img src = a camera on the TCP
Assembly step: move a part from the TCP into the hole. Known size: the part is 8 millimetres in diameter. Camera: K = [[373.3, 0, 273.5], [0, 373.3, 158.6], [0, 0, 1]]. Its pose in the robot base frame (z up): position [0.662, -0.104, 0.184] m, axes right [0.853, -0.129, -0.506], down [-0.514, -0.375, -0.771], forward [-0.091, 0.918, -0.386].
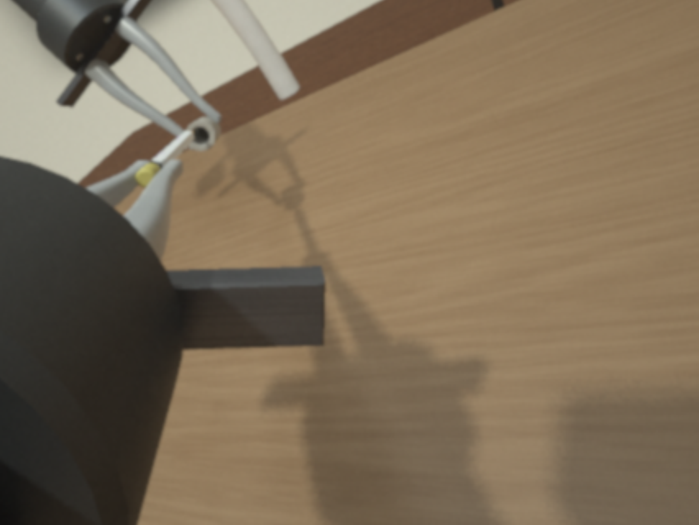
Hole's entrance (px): (200, 136)
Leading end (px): (193, 132)
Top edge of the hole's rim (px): (200, 127)
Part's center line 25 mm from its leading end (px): (185, 139)
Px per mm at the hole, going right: 1.5
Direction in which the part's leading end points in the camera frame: [-0.03, -0.25, 0.97]
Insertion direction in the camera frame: [-0.02, -0.21, 0.98]
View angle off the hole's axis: 13°
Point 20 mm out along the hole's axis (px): (195, 141)
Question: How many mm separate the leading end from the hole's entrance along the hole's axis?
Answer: Unclear when looking along the axis: probably 0 to 19 mm. A look from the side would help.
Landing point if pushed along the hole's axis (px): (194, 130)
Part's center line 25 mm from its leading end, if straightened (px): (185, 137)
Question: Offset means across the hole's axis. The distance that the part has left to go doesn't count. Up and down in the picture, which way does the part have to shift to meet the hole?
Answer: Down
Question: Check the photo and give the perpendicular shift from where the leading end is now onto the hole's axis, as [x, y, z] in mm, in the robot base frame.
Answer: [1.3, -1.1, -5.0]
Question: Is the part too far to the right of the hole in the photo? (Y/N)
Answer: N
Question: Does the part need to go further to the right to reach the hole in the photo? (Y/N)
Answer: Y
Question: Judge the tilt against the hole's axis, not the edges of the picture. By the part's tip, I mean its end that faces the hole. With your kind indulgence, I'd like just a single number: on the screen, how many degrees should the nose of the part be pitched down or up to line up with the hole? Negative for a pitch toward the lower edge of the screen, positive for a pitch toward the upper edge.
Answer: -2°
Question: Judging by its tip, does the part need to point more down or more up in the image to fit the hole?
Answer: down
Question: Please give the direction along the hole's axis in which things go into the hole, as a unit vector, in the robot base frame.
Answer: [0.00, 0.98, -0.20]
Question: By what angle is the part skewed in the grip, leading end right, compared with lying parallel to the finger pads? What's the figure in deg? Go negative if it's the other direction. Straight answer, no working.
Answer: 0
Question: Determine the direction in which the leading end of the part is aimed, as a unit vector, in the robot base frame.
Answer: [0.02, 0.99, -0.17]
